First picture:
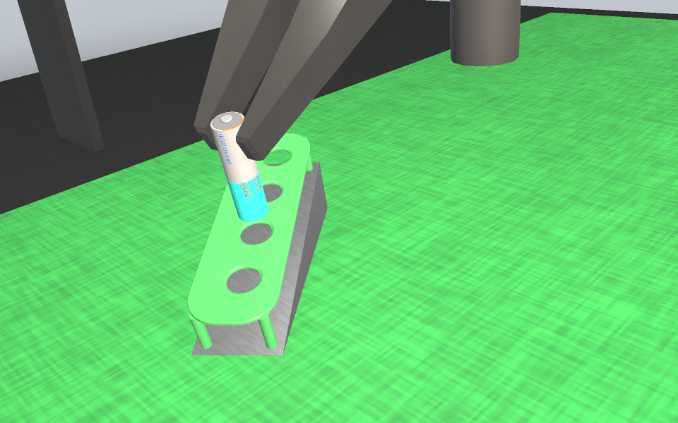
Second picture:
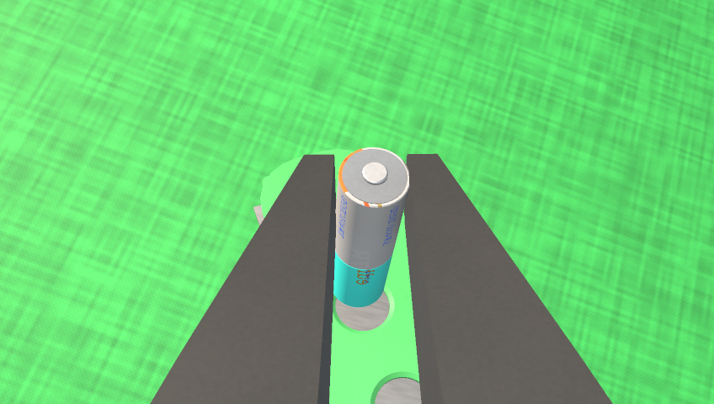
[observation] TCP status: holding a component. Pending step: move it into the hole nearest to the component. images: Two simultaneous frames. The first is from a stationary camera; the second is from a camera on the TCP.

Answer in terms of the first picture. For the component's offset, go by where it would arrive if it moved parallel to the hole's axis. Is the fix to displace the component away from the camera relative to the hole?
Yes
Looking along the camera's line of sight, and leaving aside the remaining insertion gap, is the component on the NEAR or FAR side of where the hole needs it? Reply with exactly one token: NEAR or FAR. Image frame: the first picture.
NEAR
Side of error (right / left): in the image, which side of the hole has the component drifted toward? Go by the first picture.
Right
